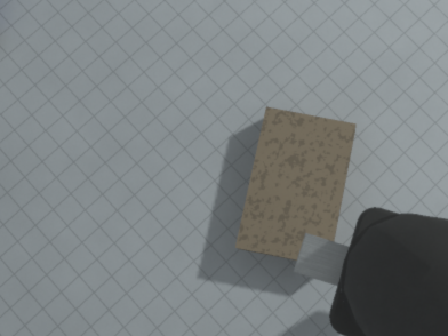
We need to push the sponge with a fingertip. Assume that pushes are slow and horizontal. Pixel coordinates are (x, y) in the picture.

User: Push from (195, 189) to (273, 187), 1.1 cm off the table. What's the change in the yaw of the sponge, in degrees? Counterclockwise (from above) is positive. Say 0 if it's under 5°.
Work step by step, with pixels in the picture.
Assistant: In the picture, it goes mostly right.
The center of mass is at (297, 186).
The push's line passes through the center of mass.
Pushing right, through the center of mass, slides it with almost no turn.
Answer: 0
